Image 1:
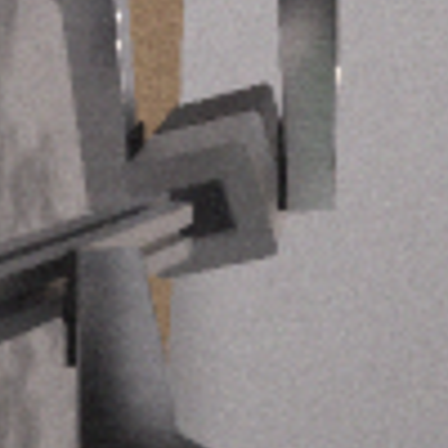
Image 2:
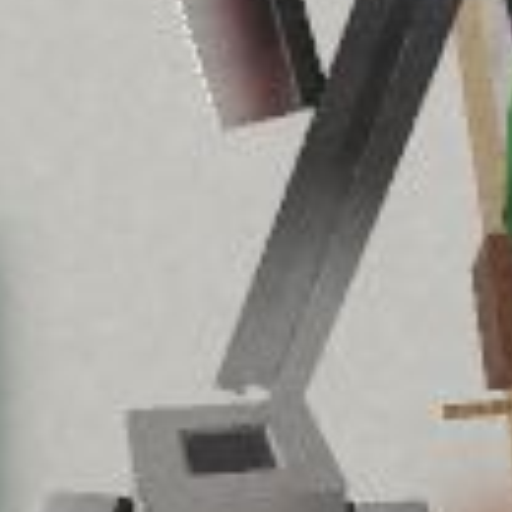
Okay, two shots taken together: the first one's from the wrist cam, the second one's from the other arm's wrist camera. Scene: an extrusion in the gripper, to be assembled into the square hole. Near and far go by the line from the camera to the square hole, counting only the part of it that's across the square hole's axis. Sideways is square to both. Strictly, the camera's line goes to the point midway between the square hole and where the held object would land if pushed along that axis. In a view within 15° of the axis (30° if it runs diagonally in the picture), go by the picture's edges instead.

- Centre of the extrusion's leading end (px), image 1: [165, 225]
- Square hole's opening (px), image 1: [200, 212]
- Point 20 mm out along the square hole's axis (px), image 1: [179, 253]
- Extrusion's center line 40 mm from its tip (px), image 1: [25, 281]
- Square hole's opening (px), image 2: [229, 448]
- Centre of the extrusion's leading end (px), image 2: [261, 377]
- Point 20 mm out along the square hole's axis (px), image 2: [227, 303]
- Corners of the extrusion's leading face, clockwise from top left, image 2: [229, 342], [306, 369], [296, 414], [213, 385]
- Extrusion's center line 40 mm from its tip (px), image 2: [376, 79]
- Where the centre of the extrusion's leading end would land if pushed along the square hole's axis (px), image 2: [262, 456]
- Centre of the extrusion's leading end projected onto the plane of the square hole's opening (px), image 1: [178, 204]

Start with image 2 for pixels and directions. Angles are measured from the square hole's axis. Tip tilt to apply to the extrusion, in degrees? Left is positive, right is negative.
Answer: -17.2°

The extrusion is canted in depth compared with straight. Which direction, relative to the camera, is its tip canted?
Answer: Away from the camera

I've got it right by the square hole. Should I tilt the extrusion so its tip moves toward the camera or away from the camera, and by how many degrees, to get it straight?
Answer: Tip toward the camera, 9.4°

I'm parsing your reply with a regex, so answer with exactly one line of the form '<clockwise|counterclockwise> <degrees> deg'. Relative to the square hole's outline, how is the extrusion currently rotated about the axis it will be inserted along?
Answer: clockwise 18.5 deg

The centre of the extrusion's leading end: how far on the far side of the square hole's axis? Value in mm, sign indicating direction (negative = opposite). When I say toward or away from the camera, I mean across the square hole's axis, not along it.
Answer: -2.0

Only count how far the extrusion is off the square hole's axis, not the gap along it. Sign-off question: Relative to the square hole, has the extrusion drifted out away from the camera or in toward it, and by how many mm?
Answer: In toward the camera, 2.0 mm

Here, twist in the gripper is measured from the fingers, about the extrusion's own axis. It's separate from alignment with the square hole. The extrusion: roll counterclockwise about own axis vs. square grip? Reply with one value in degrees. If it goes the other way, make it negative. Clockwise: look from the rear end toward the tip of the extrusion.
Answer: -4.3

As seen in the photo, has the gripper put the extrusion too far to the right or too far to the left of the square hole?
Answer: It has put it too far to the right.
